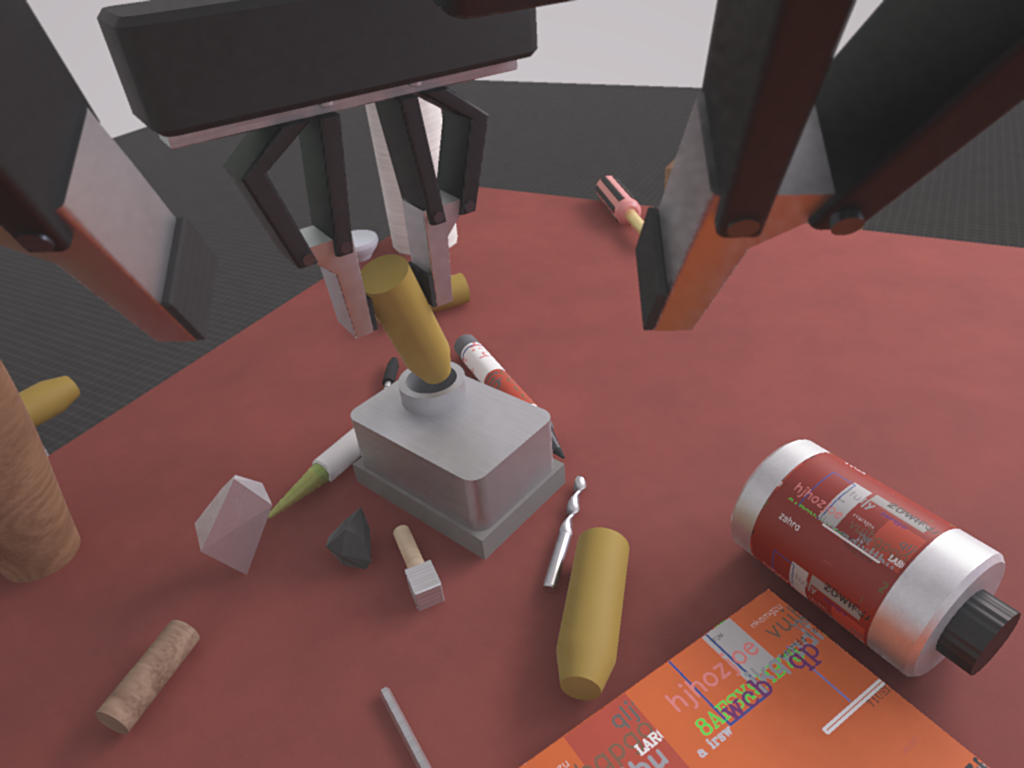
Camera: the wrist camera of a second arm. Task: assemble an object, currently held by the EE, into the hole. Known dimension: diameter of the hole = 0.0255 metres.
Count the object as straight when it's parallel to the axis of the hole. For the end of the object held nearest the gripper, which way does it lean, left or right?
left
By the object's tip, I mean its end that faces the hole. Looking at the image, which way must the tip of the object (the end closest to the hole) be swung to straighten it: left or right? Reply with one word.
left
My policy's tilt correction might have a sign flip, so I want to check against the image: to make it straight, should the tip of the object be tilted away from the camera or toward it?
The tip should be tilted toward the camera.
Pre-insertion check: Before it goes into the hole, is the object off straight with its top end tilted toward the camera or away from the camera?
Its top end is tilted 16° toward the camera.
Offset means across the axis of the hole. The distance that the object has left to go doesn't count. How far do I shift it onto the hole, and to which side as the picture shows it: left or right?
3 mm to the left
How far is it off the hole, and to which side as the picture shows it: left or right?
3 mm to the right
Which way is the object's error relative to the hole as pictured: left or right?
Right
